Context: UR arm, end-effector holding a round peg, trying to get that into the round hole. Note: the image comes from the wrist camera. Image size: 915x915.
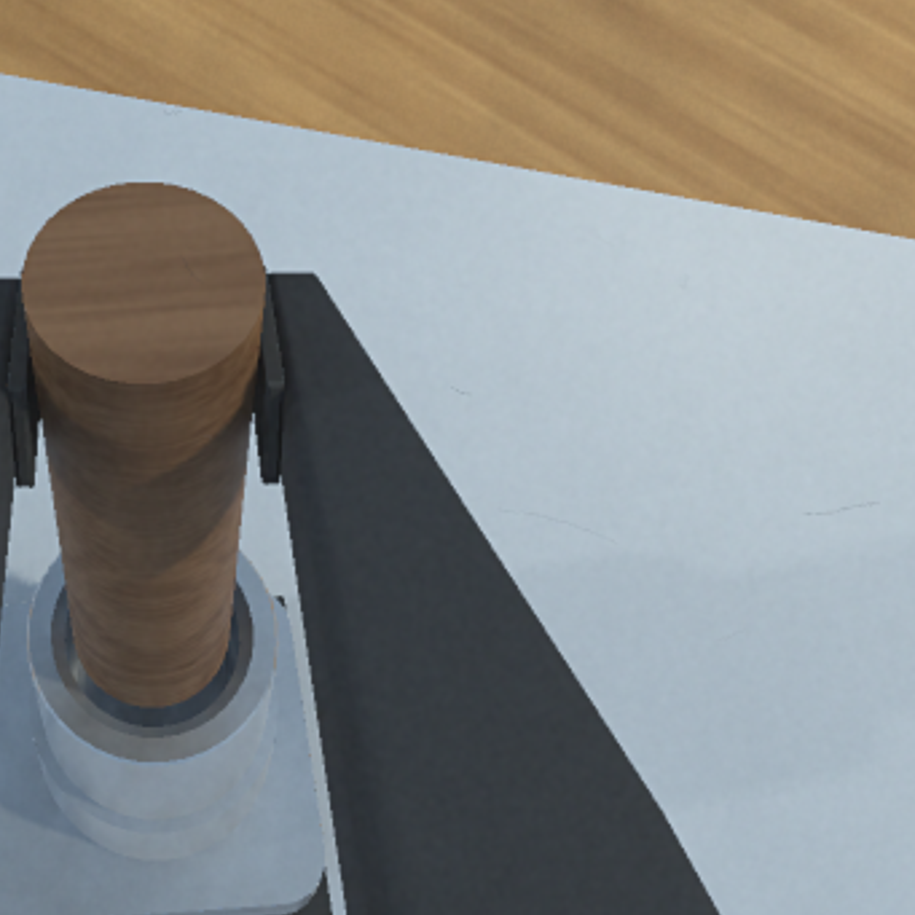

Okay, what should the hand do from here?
It's lined up and straight, so guide it straight in.

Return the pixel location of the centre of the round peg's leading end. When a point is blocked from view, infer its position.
(150, 625)

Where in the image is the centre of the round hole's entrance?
(151, 630)

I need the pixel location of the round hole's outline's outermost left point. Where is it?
(64, 631)

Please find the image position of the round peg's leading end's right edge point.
(229, 624)

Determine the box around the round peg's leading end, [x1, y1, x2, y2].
[73, 550, 229, 707]

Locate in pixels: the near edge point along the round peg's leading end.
(152, 707)

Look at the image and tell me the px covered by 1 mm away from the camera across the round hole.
6.7

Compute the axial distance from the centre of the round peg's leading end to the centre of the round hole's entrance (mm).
1.7 mm

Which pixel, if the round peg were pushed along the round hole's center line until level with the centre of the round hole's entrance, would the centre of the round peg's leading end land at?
(151, 630)
